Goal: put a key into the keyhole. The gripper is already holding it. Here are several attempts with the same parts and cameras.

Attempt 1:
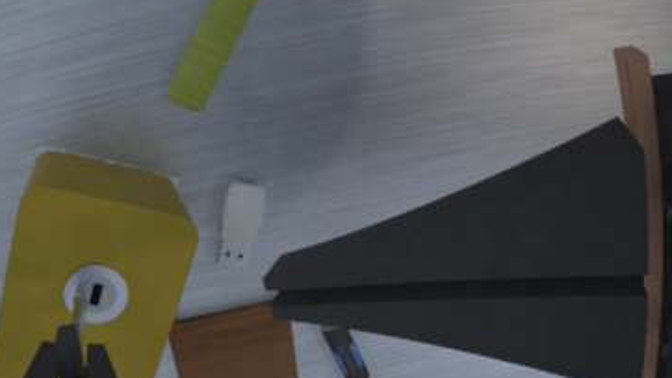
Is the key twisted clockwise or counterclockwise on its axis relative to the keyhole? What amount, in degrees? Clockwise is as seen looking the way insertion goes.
23 degrees counterclockwise
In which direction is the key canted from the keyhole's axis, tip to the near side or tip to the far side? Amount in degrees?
0 degrees
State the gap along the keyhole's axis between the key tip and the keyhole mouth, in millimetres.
0.2

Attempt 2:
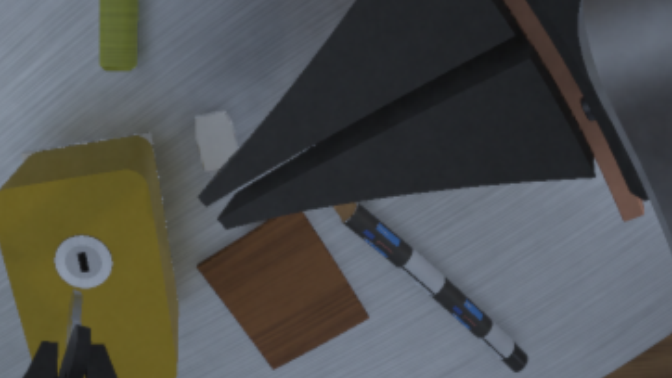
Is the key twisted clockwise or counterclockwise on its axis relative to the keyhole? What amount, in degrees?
28 degrees clockwise
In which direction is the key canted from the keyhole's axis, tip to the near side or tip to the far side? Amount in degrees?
4 degrees to the far side
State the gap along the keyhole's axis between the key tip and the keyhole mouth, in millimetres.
25.2

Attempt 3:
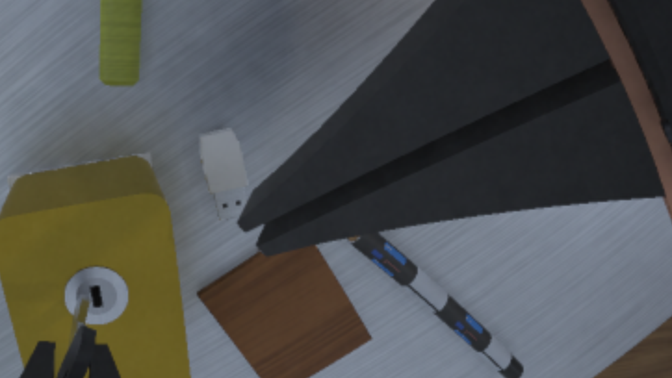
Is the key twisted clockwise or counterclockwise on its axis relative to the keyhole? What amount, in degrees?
33 degrees clockwise
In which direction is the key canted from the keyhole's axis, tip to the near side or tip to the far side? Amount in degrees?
2 degrees to the far side
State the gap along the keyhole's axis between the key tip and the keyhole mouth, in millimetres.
1.5

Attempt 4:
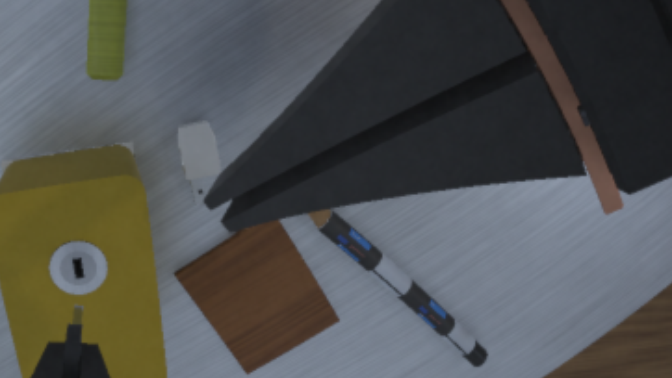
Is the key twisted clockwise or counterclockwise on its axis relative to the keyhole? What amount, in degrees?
12 degrees clockwise
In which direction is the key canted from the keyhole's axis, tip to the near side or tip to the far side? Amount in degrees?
7 degrees to the far side
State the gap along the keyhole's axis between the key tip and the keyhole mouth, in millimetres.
23.8

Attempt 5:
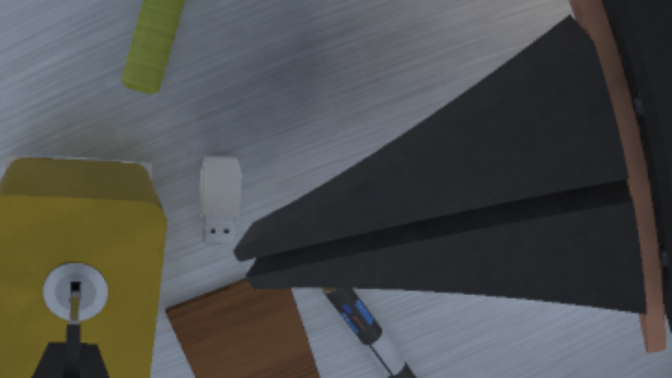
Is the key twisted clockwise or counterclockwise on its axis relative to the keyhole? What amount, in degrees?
0 degrees
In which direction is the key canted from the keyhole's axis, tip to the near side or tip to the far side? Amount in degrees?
0 degrees
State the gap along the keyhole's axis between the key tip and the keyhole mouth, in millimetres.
0.9

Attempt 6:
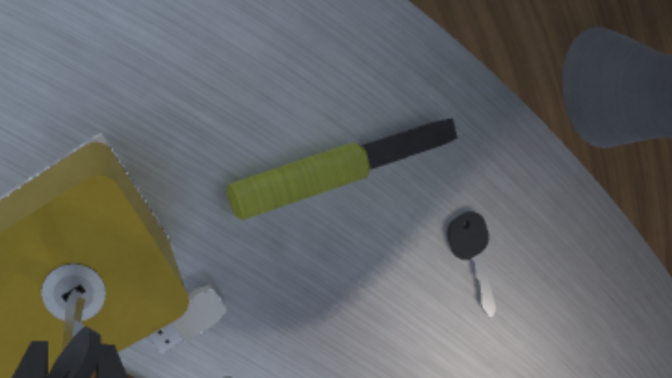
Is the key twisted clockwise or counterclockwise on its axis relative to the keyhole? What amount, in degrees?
22 degrees counterclockwise
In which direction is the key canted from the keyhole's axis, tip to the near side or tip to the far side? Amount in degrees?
0 degrees
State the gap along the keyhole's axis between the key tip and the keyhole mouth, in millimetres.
2.4

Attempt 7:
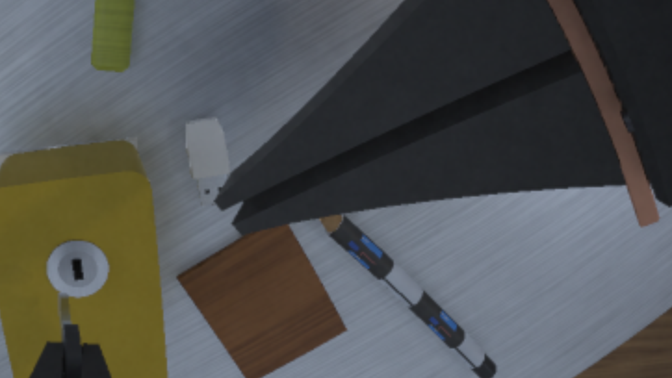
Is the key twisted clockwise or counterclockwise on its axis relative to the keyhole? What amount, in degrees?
10 degrees clockwise
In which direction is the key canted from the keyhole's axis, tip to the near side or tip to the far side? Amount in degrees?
1 degree to the far side
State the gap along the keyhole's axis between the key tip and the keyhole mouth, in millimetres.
11.7

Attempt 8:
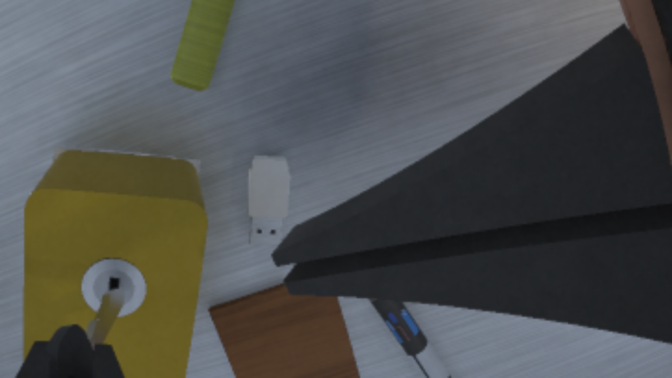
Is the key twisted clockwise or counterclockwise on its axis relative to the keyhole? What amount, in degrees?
24 degrees counterclockwise
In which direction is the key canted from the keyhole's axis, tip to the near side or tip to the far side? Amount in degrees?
3 degrees to the near side
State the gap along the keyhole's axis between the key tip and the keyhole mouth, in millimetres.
2.8
